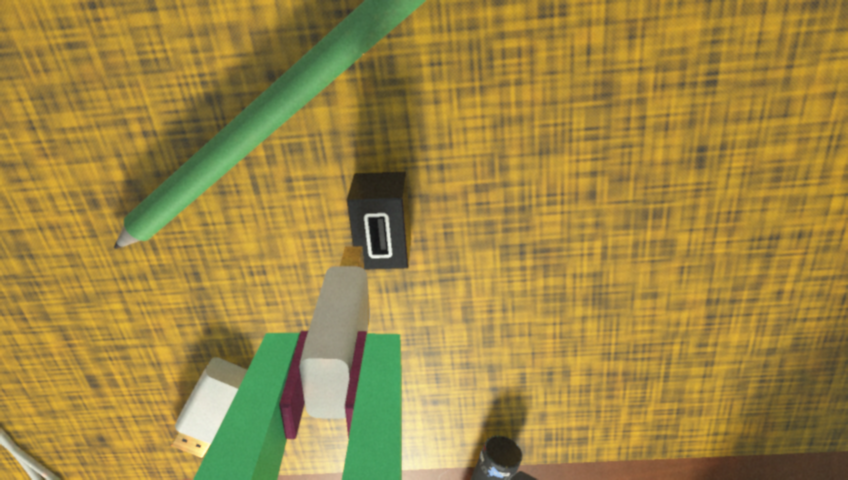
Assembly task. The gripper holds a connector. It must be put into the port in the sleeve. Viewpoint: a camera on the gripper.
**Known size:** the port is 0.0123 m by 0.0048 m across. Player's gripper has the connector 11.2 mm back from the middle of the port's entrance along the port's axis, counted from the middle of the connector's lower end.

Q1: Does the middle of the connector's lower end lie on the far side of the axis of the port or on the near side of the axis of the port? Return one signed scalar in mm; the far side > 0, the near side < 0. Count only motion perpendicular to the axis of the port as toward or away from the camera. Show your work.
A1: Tip at (355, 265), port at (378, 236)
Gap along the axis ≈ 11.2 mm
Pushed straight in, it lands at (360, 242)
Its miss has a component of 9.7 px to the far side
Scale that way ≈ 3.13 px/mm
Offset = 9.7 / 3.13 = 3.1 mm
=> 3.1

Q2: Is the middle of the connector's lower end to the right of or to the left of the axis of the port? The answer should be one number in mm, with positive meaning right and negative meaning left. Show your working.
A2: Tip at (355, 265), port at (378, 236)
Gap along the axis ≈ 11.2 mm
Pushed straight in, it lands at (360, 242)
Its miss has a component of 16.3 px left
Scale that way ≈ 3.73 px/mm
Offset = 16.3 / 3.73 = 4.4 mm
=> -4.4

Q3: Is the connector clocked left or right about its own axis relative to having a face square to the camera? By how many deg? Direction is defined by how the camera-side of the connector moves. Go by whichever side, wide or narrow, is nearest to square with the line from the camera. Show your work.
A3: Across its tip, its midline runs from (346, 265) to (364, 265)
Square to the camera, that would run from (346, 263) to (363, 267)
So it's rolled about 15° left
=> 15° left

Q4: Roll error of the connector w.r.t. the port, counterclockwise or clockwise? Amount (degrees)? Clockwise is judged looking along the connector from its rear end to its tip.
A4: 3° clockwise
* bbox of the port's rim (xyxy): [367, 215, 389, 255]
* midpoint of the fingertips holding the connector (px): (336, 346)
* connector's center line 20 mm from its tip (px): (343, 315)
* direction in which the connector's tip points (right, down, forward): [0.04, -0.53, 0.85]
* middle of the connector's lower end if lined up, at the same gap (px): (374, 259)
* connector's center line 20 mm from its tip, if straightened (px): (344, 315)
